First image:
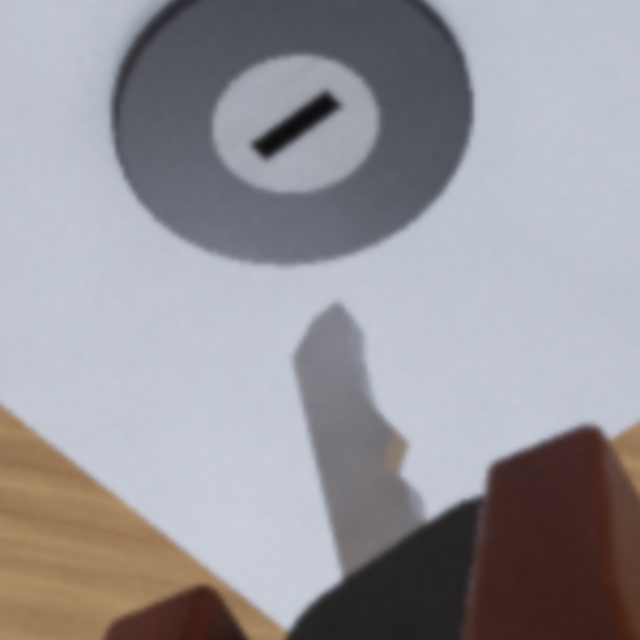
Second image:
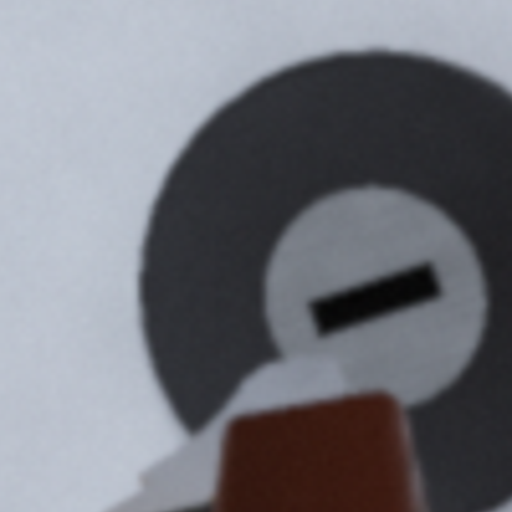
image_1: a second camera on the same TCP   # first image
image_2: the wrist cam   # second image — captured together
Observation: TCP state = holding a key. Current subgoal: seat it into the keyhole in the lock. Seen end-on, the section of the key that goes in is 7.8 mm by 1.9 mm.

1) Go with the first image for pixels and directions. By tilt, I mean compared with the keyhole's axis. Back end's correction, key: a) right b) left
b
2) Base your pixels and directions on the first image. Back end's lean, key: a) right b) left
a
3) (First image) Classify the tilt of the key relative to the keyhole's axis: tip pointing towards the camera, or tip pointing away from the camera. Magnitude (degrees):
away, 6°
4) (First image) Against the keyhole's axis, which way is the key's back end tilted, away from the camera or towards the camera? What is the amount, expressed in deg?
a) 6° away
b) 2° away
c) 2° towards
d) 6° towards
d
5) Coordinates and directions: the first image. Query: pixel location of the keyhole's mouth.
(296, 125)
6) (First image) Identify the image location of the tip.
(333, 316)
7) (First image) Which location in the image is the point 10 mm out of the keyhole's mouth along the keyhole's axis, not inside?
(310, 197)
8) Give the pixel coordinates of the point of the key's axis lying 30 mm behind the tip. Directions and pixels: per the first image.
(392, 548)
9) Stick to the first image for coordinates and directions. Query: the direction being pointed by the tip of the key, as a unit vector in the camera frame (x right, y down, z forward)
[-0.23, -0.62, 0.75]
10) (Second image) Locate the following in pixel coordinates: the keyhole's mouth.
(375, 299)
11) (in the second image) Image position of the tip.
(289, 375)
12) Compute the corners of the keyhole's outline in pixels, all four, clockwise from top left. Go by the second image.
(306, 301), (431, 259), (444, 296), (319, 338)
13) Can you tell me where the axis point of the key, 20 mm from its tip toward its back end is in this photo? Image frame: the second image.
(191, 482)
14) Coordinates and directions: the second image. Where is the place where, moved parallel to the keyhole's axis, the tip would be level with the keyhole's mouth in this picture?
(377, 299)
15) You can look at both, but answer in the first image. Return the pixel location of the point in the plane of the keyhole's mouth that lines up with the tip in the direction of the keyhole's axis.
(294, 125)
